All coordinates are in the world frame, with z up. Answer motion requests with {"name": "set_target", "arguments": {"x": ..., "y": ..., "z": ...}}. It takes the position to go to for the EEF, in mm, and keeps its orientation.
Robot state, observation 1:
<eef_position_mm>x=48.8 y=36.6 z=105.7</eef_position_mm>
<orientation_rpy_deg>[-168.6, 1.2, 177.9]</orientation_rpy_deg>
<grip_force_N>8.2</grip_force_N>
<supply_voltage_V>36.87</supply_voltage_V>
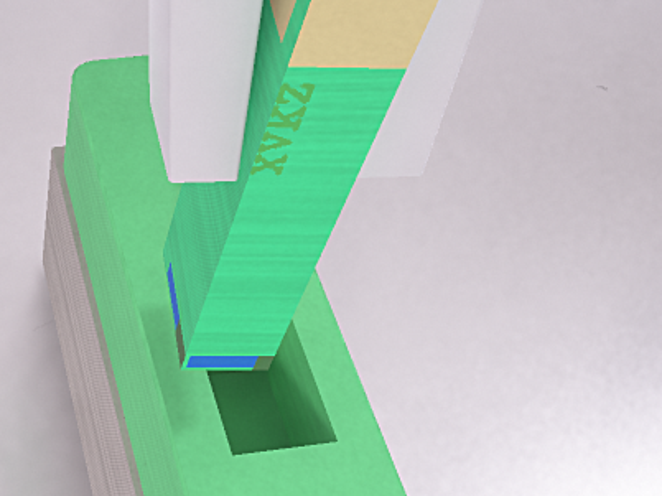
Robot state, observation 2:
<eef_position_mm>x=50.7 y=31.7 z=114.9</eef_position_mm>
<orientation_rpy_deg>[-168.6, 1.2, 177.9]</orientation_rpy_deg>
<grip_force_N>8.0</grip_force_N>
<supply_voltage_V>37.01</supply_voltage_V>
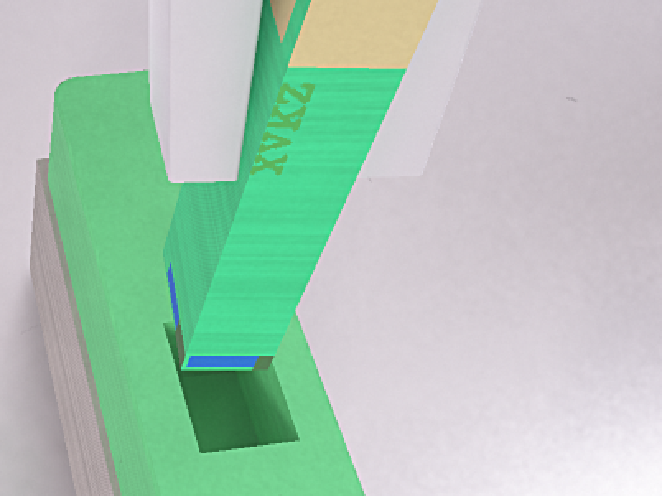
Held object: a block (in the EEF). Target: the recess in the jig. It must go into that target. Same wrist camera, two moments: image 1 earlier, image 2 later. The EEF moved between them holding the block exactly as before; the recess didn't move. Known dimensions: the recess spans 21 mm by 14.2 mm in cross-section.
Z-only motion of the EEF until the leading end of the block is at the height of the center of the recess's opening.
{"name": "set_target", "arguments": {"x": 50.7, "y": 31.7, "z": 96.1}}

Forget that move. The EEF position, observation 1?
x=48.8 y=36.6 z=105.7

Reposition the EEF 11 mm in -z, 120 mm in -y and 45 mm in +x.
{"name": "set_target", "arguments": {"x": 95.7, "y": -88.3, "z": 103.9}}
